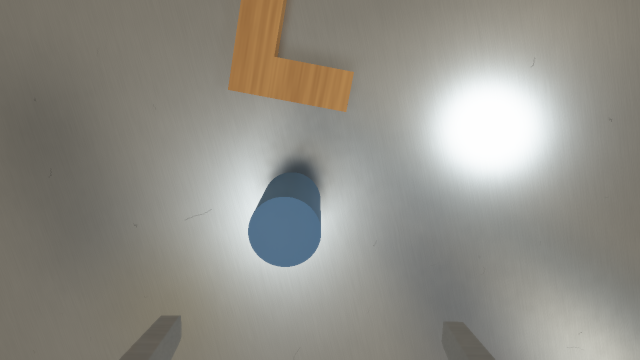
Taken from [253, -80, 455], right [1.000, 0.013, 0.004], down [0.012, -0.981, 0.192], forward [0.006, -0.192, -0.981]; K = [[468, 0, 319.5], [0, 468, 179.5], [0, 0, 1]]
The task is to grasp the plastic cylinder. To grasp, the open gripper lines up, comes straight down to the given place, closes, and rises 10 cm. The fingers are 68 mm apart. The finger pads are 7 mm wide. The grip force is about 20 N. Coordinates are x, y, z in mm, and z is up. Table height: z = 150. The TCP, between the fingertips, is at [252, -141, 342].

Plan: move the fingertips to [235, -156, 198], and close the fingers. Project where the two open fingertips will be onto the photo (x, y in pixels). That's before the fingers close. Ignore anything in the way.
[224, 222] and [344, 225]

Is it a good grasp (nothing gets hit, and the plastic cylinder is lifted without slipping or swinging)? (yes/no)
yes

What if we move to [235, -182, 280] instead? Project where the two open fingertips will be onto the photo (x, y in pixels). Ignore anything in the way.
[187, 341] and [354, 345]
